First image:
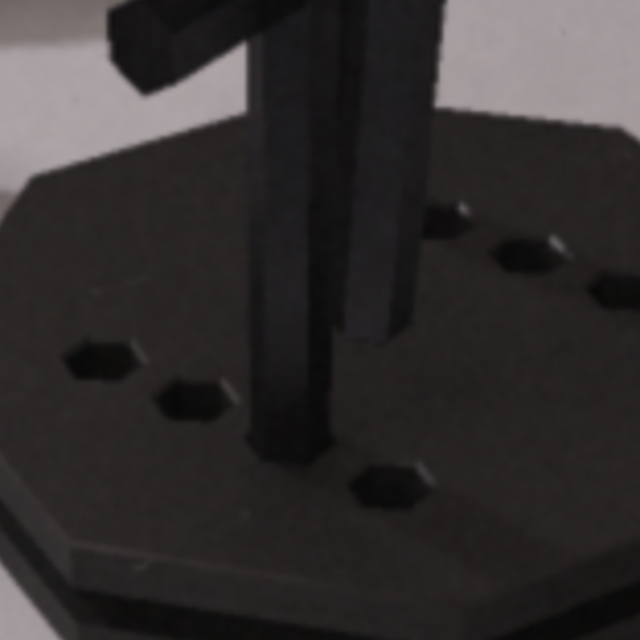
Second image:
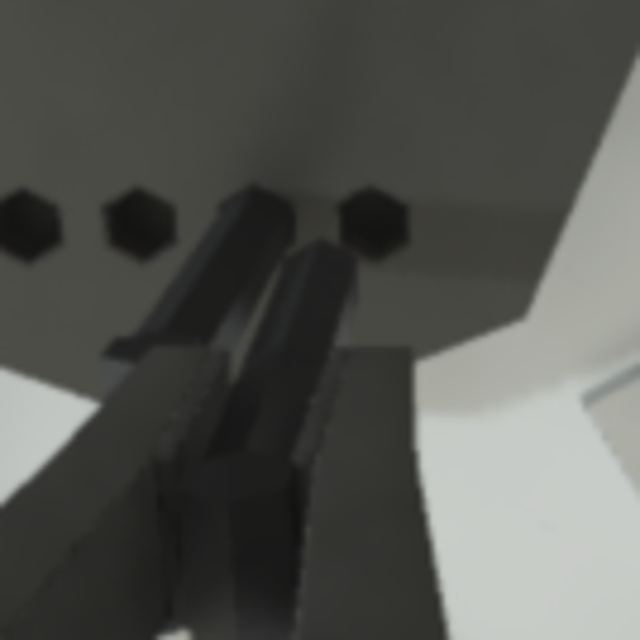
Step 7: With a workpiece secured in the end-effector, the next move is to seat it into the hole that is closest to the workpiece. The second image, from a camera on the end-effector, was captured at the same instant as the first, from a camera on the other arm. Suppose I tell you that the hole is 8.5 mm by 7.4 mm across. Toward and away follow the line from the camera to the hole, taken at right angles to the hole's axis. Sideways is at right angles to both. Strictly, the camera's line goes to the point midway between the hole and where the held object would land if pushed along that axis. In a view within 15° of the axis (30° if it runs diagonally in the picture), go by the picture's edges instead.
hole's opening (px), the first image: [390, 483]
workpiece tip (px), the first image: [368, 324]
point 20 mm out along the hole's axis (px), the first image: [399, 297]
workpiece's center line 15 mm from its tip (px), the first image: [381, 171]
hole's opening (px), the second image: [372, 224]
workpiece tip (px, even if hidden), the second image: [323, 274]
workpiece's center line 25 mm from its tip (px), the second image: [294, 363]
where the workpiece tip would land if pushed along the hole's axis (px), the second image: [343, 226]
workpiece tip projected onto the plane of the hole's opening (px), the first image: [363, 473]

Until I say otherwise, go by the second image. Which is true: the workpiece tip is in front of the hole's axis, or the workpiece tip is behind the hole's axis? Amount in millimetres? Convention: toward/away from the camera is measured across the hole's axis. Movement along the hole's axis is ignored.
1.5 mm behind

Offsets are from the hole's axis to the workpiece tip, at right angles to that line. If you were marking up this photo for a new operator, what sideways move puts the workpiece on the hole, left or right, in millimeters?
Right, 2.7 mm

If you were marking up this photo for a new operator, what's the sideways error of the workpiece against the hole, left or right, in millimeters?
Left, 2.7 mm

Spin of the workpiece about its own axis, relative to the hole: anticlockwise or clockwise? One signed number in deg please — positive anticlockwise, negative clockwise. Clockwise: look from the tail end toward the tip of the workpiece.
0

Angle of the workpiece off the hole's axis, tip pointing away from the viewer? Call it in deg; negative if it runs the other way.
2

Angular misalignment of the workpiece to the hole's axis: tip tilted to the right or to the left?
left
